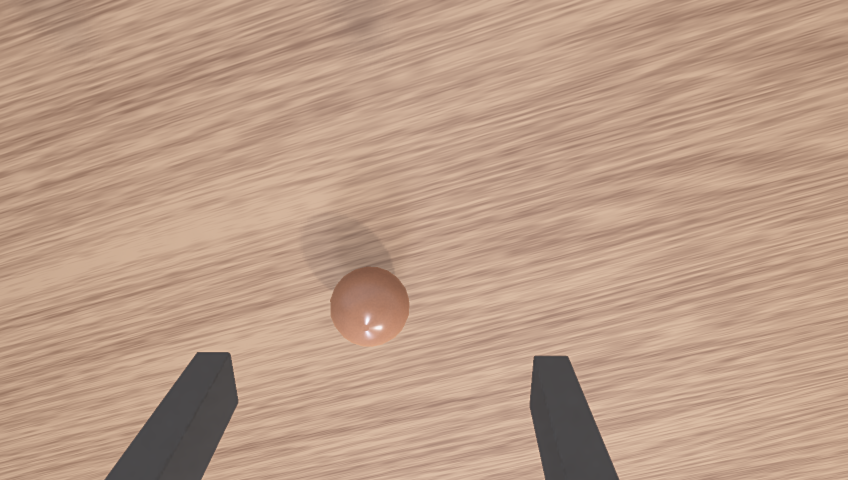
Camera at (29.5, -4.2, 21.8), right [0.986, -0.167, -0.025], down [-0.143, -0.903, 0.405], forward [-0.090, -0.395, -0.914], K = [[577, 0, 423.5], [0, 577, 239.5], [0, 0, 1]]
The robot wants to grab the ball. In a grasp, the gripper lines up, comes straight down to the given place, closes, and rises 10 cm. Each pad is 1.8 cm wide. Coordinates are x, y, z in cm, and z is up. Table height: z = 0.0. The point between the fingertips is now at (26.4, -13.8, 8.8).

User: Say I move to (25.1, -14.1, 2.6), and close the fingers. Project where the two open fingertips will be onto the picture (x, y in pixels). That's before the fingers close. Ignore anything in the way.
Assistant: (257, 286) and (473, 287)

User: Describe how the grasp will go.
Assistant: It slips out of the fingers as they lift.

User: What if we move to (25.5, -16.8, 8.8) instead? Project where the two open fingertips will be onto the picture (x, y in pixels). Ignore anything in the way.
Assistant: (235, 463) and (509, 467)

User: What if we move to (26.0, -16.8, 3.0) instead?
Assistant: (295, 348) and (506, 351)
